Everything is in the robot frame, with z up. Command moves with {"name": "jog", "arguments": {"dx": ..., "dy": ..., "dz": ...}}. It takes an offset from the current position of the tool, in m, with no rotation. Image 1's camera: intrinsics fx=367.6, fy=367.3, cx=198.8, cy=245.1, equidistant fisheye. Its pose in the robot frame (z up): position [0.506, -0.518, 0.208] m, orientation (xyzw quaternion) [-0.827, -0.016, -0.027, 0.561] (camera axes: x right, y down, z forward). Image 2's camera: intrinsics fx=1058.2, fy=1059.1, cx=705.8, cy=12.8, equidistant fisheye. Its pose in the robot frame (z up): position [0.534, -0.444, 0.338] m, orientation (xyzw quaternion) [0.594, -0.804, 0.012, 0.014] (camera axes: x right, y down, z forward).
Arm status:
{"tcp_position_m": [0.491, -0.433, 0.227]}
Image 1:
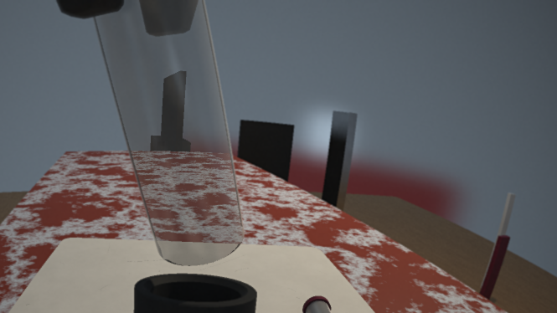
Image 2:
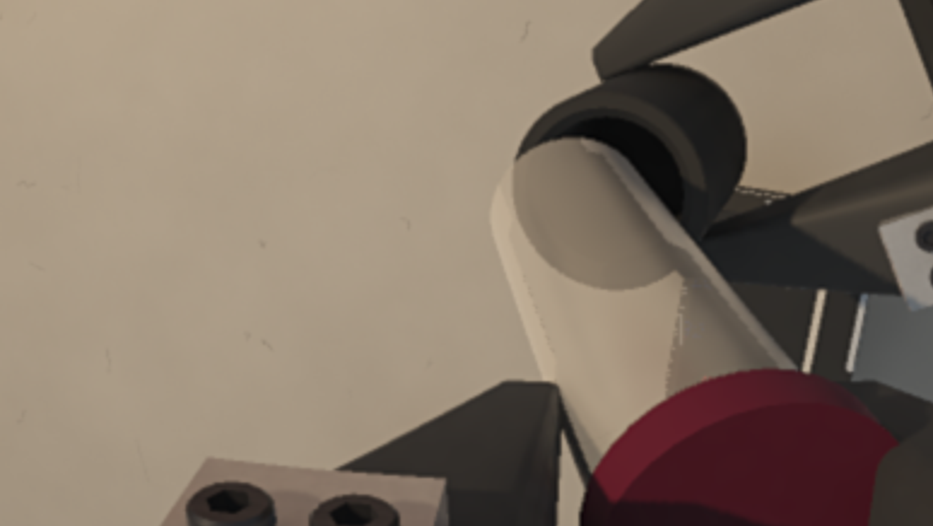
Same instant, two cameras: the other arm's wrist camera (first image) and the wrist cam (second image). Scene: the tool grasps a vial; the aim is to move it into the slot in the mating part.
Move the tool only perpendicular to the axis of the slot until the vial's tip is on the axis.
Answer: {"name": "jog", "arguments": {"dx": -0.001, "dy": -0.003, "dz": 0.001}}

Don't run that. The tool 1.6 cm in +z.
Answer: {"name": "jog", "arguments": {"dx": 0.000, "dy": 0.000, "dz": 0.016}}
